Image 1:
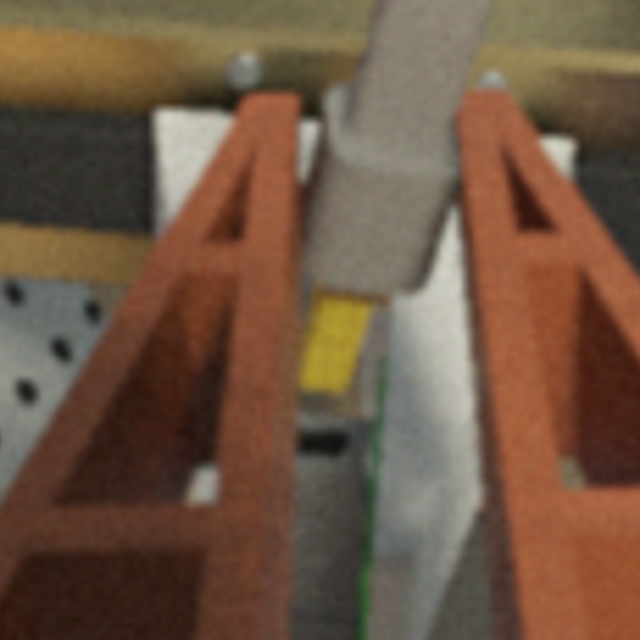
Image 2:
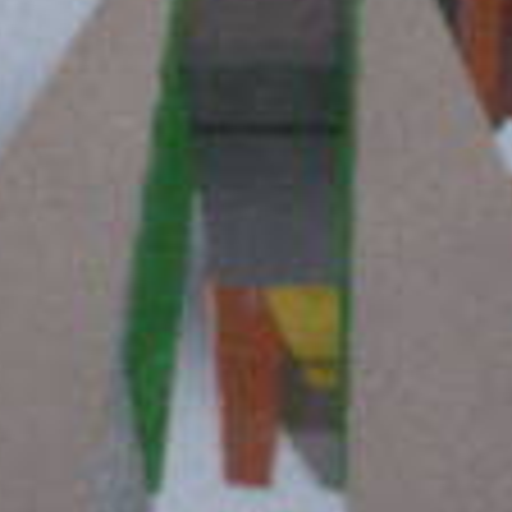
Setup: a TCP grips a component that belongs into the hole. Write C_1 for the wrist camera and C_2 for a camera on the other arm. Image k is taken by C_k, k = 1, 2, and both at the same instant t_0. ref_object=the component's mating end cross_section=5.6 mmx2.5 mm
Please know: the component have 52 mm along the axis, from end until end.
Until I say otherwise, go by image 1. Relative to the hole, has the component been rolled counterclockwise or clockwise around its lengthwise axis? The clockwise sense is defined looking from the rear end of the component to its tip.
Counterclockwise

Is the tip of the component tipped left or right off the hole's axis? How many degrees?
Left, 11°

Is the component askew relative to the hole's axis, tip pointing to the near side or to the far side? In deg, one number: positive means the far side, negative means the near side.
5

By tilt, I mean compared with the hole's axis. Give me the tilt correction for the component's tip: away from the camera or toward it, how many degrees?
Toward the camera, 5°

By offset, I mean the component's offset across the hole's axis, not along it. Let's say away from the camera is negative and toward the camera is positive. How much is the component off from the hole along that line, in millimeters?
+4.2 mm

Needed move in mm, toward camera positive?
-4.2 mm
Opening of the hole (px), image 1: (315, 442)
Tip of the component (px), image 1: (322, 379)
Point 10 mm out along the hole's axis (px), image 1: (319, 352)
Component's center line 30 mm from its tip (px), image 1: (402, 109)
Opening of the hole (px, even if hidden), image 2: (282, 244)
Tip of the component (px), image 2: (299, 282)
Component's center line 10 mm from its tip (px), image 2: (328, 343)
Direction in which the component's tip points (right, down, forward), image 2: [-0.21, -0.61, -0.77]
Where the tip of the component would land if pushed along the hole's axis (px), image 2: (294, 198)
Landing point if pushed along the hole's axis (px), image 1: (318, 476)

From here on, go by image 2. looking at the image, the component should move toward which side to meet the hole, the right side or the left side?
the left side

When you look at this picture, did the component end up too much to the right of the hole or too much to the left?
right
